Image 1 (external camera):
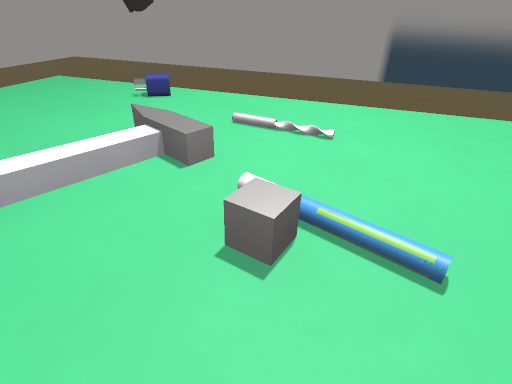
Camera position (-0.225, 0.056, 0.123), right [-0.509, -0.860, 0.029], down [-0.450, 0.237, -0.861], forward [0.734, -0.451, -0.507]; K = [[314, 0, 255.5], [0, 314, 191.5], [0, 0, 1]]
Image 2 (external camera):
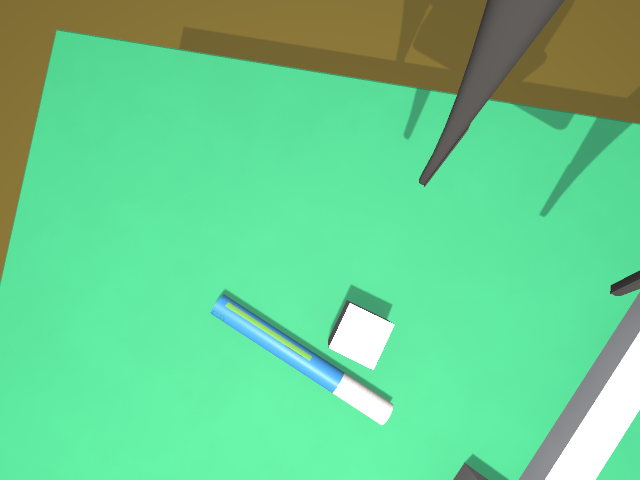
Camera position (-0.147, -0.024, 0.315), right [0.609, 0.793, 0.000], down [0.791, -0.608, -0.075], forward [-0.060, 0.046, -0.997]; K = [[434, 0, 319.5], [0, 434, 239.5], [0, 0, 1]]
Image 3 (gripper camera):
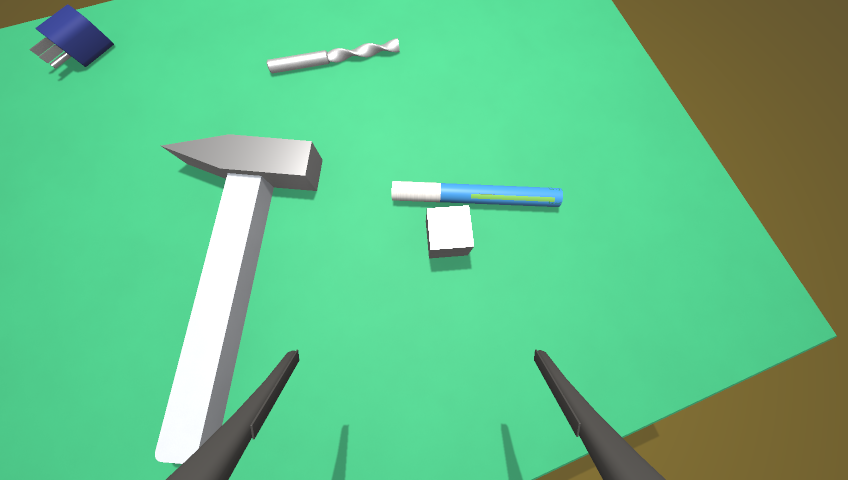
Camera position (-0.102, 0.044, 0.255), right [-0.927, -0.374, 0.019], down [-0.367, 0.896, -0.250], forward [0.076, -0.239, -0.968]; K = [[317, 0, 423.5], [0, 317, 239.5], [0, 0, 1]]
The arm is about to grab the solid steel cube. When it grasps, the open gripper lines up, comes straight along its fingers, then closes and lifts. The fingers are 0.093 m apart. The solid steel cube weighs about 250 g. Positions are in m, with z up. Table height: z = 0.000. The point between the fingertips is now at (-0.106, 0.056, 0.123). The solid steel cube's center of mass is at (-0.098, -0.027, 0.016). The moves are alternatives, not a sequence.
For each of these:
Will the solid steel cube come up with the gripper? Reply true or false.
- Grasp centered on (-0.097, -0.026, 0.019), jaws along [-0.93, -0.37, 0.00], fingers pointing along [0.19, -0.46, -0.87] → true
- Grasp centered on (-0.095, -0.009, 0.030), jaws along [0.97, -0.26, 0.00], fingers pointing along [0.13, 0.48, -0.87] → false
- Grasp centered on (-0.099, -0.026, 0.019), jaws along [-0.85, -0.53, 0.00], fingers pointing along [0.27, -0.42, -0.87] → true
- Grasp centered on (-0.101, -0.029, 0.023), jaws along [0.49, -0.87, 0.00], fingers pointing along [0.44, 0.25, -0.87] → true
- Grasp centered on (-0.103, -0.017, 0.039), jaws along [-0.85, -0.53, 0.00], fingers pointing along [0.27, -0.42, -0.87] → false
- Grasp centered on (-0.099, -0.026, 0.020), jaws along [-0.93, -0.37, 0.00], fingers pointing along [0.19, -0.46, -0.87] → true
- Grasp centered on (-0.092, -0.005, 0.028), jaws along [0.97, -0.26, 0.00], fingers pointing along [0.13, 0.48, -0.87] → false
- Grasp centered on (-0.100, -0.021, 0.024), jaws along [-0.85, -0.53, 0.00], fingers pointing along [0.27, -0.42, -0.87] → true
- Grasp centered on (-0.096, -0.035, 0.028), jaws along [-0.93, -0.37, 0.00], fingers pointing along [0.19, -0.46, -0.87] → true
